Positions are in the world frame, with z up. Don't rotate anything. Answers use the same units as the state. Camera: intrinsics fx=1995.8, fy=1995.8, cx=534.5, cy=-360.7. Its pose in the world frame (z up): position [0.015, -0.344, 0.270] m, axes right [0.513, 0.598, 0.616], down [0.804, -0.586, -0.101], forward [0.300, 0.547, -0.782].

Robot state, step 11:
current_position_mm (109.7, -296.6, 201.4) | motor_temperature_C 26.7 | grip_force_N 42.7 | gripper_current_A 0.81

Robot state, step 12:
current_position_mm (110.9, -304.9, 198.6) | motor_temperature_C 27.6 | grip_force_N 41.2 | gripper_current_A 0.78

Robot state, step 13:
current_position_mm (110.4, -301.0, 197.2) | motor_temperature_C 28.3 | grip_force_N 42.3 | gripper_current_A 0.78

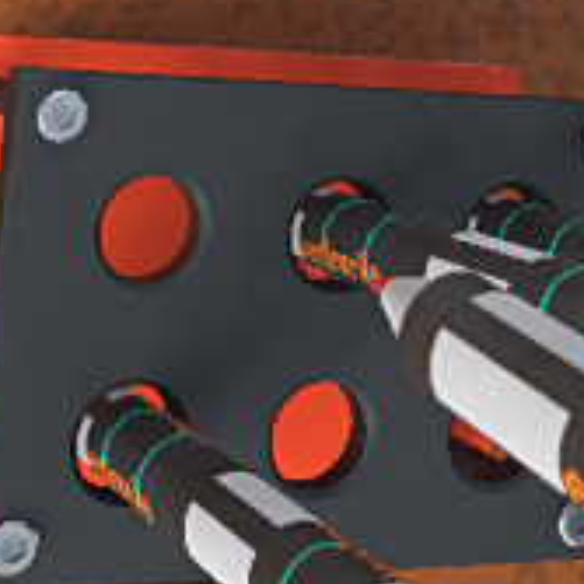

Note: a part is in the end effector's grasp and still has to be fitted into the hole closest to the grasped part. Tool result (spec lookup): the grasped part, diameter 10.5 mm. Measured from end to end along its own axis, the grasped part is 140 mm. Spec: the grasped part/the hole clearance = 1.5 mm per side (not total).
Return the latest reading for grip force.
42.3 N

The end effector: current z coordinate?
197.2

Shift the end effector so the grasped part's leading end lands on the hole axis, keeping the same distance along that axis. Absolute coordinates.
(116.8, -302.4, 197.9)

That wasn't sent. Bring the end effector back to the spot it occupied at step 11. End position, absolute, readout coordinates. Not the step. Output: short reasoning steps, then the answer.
Now at (110.4, -301.0, 197.2)
Move by (-0.7, 4.4, 4.2)
x: 110.4 - 0.7 = 109.7
y: -301.0 + 4.4 = -296.6
z: 197.2 + 4.2 = 201.4
Answer: (109.7, -296.6, 201.4)

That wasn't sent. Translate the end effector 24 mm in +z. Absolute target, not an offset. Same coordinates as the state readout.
(110.4, -301.0, 221.2)
